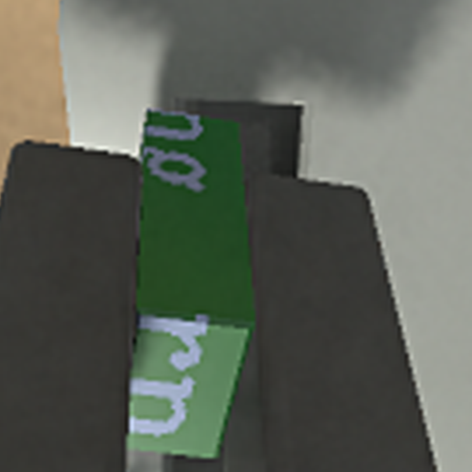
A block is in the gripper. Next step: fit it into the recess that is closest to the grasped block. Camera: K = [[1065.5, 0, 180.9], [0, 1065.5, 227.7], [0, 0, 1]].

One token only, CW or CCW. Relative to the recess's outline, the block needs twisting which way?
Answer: CCW
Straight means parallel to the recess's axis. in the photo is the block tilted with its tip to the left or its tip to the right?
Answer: left
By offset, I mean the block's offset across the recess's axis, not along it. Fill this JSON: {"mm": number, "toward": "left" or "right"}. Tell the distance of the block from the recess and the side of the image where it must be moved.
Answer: {"mm": 6.0, "toward": "right"}
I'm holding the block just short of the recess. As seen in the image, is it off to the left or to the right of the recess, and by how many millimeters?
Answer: To the left, 6.0 mm
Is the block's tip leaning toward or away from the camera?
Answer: It's leaning away from the camera.
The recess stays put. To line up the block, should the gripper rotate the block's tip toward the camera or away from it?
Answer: Rotate the tip 5.7° toward the camera.
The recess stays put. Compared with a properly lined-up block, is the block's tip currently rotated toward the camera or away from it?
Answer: The tip is rotated 5.7° away from the camera.
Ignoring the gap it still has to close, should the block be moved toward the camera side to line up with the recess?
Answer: No
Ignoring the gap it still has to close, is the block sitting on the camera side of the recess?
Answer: Yes
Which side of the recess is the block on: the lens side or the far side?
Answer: the lens side
